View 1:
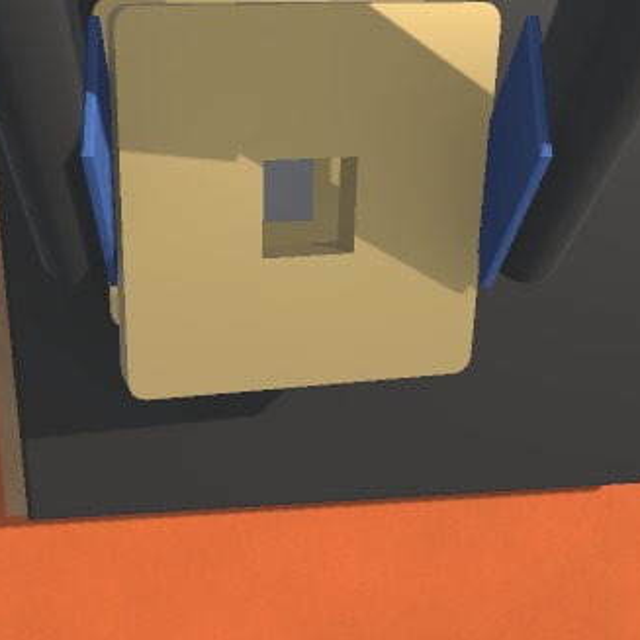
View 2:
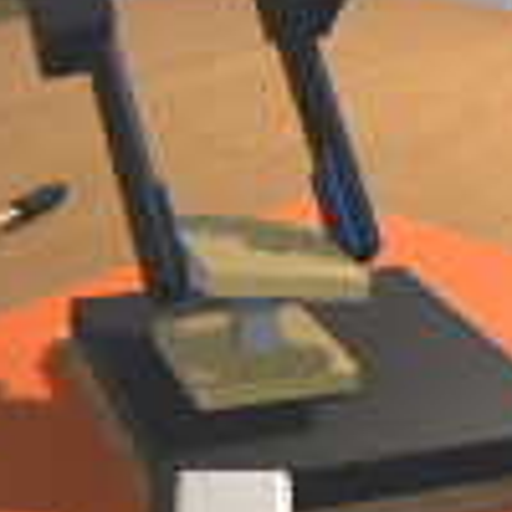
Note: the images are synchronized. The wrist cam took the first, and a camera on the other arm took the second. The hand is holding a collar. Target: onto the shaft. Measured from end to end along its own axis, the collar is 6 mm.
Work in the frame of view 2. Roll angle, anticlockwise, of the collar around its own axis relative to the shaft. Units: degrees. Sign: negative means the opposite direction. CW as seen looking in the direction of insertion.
-1
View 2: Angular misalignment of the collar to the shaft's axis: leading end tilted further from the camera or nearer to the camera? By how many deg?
3° nearer
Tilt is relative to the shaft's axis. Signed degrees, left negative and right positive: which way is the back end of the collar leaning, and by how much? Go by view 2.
+7°
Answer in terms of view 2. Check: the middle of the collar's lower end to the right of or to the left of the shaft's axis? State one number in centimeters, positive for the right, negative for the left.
0.09
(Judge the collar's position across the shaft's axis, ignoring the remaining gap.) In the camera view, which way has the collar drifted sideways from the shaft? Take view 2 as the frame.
To the right
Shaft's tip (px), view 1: (273, 181)
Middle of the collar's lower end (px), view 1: (294, 197)
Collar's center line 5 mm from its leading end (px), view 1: (307, 206)
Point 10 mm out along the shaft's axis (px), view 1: (285, 197)
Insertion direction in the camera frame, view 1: [-0.11, -0.41, 0.91]
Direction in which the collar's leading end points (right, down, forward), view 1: [-0.24, -0.40, 0.88]
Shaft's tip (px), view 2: (254, 305)
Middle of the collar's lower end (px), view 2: (260, 266)
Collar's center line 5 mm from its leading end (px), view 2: (263, 248)
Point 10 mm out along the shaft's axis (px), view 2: (256, 269)
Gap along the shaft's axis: 1.07 cm
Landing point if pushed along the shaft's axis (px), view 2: (258, 305)
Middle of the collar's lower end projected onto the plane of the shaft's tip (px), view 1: (281, 181)
